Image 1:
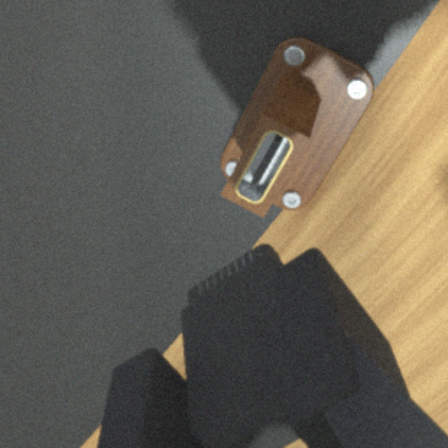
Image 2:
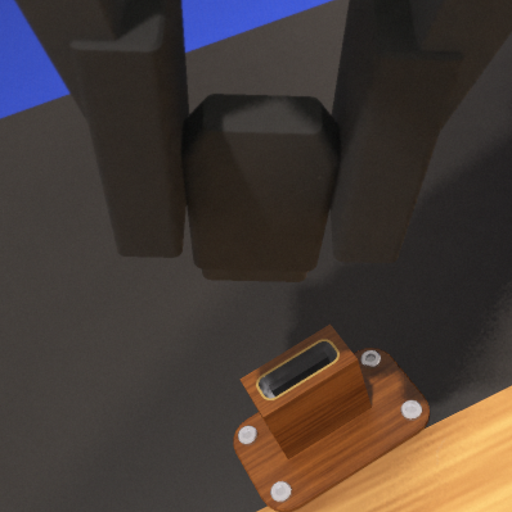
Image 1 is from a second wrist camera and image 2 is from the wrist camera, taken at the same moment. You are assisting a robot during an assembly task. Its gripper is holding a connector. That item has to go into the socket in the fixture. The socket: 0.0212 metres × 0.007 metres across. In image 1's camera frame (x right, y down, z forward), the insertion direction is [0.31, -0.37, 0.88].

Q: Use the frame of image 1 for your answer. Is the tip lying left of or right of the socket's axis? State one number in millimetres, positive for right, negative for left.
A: 3.0
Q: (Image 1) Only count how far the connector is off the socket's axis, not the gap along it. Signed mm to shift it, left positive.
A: 3.0 mm
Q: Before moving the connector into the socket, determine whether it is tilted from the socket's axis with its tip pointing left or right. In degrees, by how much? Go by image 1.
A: left, 19°
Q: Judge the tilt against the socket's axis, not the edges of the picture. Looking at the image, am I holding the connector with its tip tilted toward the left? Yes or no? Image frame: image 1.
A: Yes
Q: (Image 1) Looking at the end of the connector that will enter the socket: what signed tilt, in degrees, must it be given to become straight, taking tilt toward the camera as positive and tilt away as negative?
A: 7°
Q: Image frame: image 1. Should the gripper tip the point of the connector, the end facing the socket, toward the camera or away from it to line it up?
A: Toward the camera
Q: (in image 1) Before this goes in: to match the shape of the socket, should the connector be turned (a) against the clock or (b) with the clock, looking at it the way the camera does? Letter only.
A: a
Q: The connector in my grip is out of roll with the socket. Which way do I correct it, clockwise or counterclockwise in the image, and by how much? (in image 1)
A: Counterclockwise, by 30°.
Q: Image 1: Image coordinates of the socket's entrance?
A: (263, 168)
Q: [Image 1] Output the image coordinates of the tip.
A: (233, 276)
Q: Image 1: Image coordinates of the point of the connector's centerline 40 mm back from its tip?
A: (260, 418)
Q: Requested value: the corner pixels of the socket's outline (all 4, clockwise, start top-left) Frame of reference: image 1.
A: (269, 129), (293, 142), (258, 204), (235, 192)
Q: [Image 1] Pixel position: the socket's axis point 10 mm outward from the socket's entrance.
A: (255, 186)
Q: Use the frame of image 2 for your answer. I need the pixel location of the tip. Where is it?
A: (254, 267)
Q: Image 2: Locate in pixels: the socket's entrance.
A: (297, 369)
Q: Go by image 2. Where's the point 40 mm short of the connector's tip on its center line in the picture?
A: (261, 137)
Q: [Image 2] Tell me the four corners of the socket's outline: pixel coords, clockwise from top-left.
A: (255, 381), (326, 338), (340, 357), (268, 401)
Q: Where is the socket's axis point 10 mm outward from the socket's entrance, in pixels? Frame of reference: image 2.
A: (288, 349)
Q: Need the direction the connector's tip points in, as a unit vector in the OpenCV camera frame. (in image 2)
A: [-0.03, 0.39, 0.92]
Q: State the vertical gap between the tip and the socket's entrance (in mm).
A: 45.6 mm
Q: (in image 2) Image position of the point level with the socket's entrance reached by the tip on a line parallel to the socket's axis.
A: (303, 378)
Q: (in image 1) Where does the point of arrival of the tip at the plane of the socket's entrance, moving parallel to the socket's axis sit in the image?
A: (273, 173)
